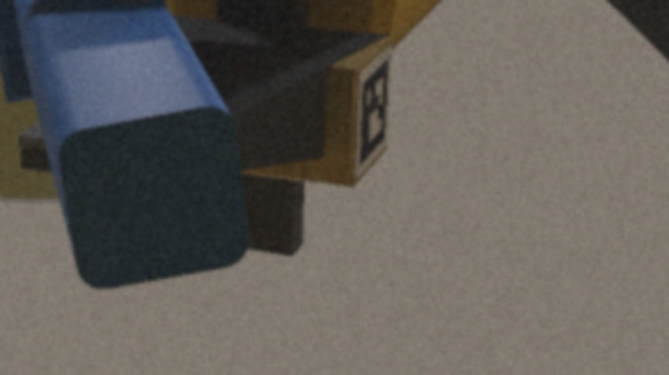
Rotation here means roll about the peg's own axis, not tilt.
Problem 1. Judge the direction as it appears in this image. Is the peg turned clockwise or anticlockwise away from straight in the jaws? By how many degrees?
7° anticlockwise

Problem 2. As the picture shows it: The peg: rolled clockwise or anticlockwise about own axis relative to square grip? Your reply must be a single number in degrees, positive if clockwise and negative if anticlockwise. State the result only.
-7
